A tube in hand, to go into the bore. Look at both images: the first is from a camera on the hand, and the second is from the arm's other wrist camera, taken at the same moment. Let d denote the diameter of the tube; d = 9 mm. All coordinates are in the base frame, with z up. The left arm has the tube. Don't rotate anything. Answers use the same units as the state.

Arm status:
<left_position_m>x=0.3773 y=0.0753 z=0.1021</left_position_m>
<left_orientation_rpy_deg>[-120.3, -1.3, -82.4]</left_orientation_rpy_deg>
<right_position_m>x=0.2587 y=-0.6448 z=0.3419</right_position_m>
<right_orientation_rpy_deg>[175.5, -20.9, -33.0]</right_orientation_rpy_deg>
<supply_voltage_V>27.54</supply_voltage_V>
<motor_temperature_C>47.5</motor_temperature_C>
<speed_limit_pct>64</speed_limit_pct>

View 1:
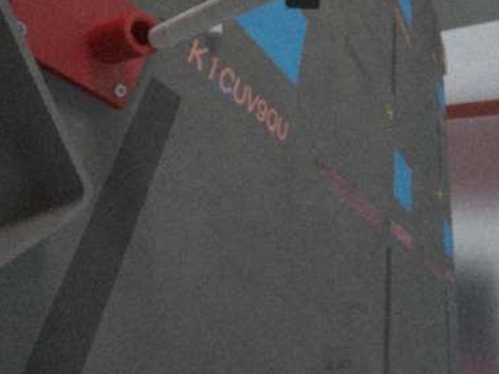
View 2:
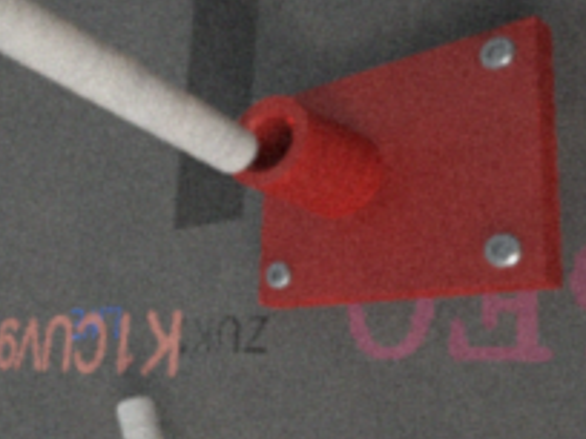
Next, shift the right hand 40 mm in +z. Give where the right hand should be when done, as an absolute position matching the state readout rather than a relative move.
x=0.2587 y=-0.6448 z=0.3819
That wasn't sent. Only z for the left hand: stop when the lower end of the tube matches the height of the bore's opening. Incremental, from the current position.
x=0.0000 y=0.0000 z=-0.0018
